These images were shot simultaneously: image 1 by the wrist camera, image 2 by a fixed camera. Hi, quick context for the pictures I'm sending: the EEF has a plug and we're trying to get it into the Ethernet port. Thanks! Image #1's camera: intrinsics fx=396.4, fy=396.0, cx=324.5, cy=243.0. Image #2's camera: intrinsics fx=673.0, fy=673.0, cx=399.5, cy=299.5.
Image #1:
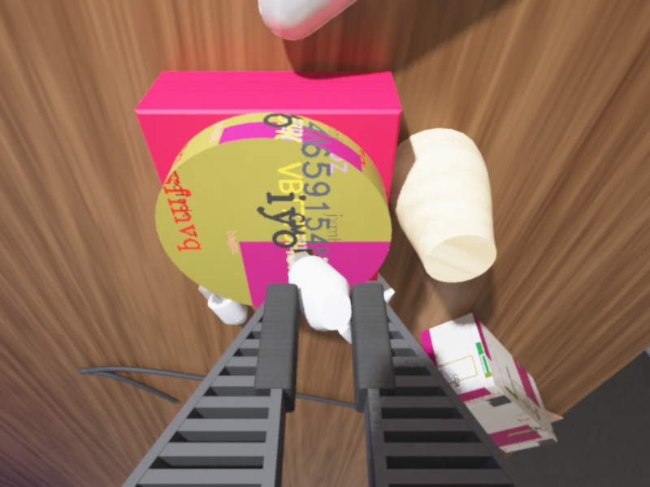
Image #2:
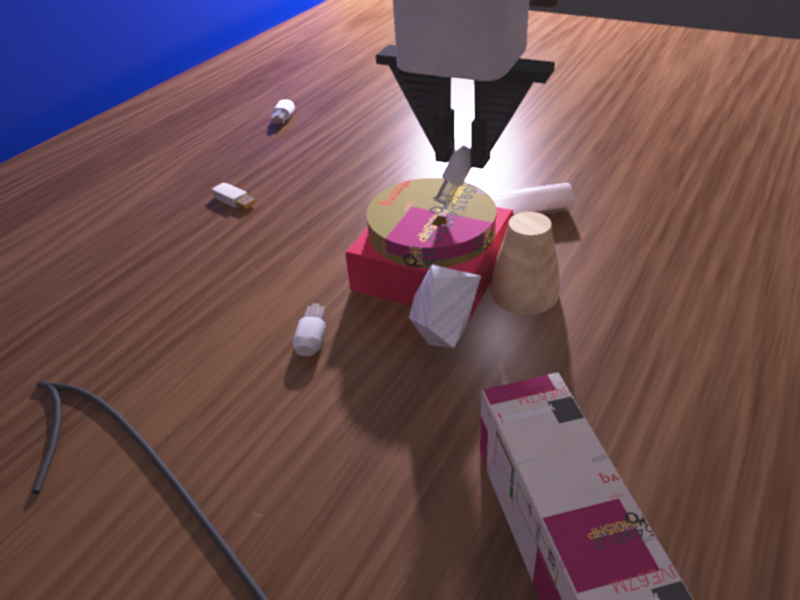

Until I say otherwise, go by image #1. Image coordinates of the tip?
(298, 267)
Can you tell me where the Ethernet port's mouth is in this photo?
(303, 259)
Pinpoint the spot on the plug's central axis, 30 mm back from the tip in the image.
(324, 298)
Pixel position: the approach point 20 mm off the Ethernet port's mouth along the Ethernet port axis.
(301, 300)
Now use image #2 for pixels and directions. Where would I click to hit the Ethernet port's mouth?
(439, 220)
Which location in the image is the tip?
(440, 201)
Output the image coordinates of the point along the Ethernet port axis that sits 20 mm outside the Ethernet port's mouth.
(438, 194)
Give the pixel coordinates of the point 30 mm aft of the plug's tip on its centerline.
(462, 160)
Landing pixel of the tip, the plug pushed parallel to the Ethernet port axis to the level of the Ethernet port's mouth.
(441, 215)
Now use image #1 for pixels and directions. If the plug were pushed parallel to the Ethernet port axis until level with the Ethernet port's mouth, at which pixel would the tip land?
(299, 247)
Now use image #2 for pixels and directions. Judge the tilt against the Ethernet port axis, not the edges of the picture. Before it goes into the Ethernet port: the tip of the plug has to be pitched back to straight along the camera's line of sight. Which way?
Away from the lens
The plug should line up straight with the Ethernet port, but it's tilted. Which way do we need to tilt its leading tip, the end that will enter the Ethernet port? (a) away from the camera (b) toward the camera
a
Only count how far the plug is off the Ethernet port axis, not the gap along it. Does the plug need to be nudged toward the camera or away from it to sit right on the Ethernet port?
Toward it
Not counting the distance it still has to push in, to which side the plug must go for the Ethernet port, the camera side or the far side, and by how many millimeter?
To the camera side, 7.0 mm.
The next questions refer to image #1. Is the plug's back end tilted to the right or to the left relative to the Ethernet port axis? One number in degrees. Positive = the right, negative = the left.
16.8
